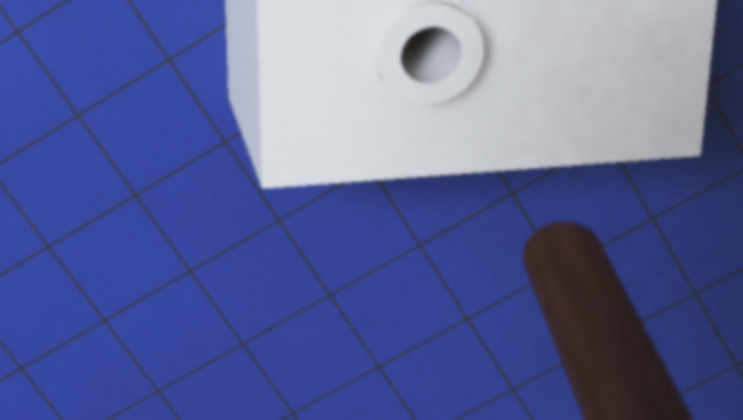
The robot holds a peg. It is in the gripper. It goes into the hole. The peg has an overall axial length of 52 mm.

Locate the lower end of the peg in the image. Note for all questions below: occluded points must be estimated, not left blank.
[561, 252]

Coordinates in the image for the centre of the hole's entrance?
[430, 55]

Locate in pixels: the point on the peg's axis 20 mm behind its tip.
[629, 403]

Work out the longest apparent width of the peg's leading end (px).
68 px

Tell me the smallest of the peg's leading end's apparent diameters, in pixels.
57 px

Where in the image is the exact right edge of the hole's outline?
[461, 55]

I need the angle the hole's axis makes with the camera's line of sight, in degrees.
27°

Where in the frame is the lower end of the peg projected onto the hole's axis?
[572, 224]

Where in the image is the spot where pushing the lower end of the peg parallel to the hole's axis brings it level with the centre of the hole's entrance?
[423, 77]

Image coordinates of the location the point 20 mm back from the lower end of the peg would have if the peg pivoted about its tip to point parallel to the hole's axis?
[687, 414]

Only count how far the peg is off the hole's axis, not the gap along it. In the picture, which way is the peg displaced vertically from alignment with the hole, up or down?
Down

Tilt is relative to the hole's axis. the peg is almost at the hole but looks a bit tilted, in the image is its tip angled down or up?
its tip is angled down.

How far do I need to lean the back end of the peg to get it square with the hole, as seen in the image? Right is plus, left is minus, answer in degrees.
10°
